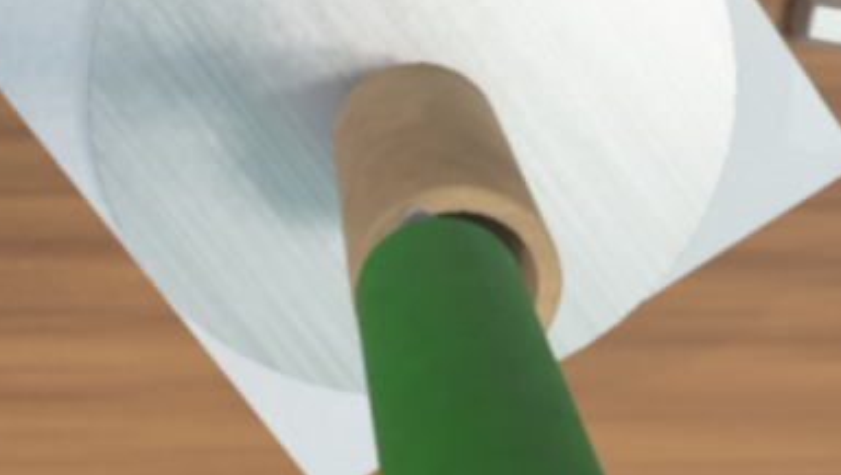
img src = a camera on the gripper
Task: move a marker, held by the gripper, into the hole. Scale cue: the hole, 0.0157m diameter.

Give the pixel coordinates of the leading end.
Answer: [415, 214]
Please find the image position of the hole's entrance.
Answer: [456, 287]
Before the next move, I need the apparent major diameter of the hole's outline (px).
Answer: 165 px
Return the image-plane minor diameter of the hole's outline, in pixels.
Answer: 150 px
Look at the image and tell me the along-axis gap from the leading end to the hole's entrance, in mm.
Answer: 1.6 mm
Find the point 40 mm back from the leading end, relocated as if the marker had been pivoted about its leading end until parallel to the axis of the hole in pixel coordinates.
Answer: [471, 440]
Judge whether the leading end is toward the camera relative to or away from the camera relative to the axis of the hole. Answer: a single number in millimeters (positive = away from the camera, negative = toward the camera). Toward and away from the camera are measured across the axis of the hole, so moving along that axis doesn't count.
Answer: -8.9
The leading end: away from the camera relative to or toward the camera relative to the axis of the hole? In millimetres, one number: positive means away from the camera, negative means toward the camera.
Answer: -8.9
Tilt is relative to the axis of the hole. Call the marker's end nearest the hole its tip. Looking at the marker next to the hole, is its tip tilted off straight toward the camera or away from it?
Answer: Its tip is tilted off away from the camera.
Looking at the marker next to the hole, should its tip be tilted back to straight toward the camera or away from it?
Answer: Its tip should be tilted back toward the camera.
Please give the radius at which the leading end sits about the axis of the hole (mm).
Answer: 9.1 mm
